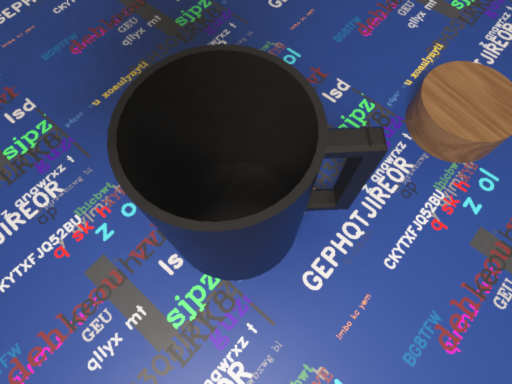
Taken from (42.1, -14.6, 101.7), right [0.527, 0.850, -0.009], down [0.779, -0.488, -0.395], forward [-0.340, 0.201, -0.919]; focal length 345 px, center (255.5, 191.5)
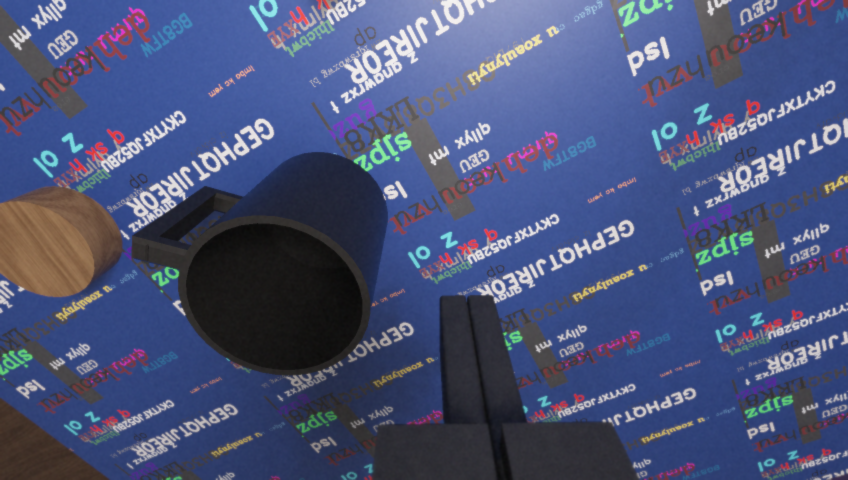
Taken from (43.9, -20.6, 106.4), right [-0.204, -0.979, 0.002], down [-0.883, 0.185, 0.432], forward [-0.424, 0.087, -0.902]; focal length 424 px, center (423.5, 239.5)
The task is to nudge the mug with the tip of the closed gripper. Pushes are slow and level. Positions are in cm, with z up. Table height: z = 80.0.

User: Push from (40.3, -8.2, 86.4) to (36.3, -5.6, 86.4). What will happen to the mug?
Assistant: It slides, and turns counterclockwise by about 25° (seen from above).
